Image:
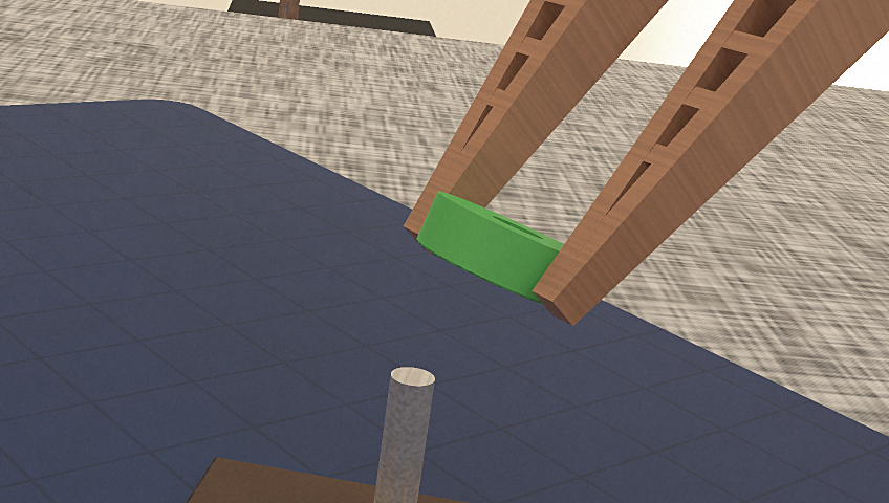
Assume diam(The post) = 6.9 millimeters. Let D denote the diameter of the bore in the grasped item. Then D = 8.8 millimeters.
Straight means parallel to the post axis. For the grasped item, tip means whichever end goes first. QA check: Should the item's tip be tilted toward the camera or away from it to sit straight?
The tip should be tilted 13° away from the camera.
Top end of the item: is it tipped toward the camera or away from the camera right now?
away
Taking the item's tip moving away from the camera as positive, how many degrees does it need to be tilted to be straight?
13°
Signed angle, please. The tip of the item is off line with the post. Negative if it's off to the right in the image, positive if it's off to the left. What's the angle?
16°
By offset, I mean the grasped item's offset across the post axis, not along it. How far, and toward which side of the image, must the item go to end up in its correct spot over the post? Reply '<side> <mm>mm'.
left 10.4mm
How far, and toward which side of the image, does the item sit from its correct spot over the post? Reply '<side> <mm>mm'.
right 10.4mm
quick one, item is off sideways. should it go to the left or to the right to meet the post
to the left
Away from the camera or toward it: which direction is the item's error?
Away from the camera.
